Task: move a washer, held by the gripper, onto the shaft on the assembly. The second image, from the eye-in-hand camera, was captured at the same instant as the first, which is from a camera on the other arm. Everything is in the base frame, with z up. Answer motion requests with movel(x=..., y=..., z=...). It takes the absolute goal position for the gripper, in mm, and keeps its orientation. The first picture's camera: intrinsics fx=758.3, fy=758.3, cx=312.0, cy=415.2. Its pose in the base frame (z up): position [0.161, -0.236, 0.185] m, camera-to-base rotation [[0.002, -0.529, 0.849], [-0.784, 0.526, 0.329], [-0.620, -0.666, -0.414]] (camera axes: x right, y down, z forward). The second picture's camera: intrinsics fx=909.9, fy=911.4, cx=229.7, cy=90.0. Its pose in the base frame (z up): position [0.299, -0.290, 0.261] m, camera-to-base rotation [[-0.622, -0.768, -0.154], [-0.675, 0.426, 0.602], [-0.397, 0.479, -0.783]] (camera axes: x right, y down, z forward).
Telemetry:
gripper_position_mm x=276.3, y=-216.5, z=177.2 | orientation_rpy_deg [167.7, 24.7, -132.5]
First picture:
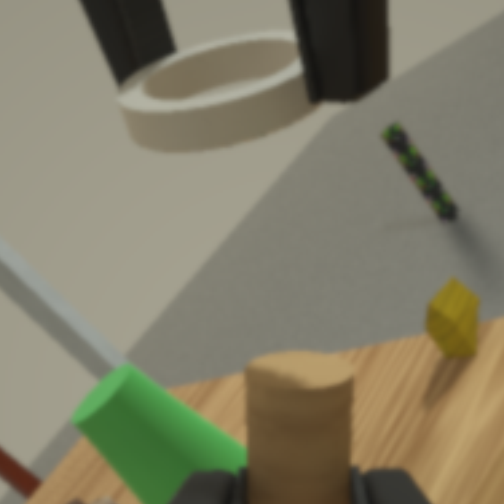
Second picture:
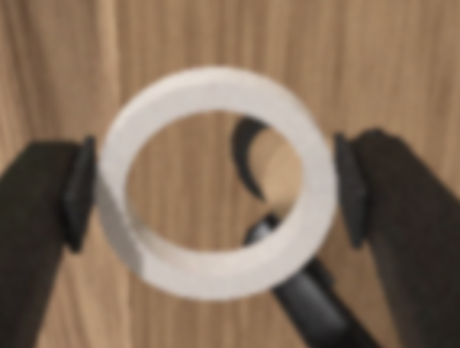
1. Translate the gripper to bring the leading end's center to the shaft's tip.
movel(x=258.2, y=-204.3, z=146.4)

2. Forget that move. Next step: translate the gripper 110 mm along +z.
movel(x=276.3, y=-216.5, z=287.2)
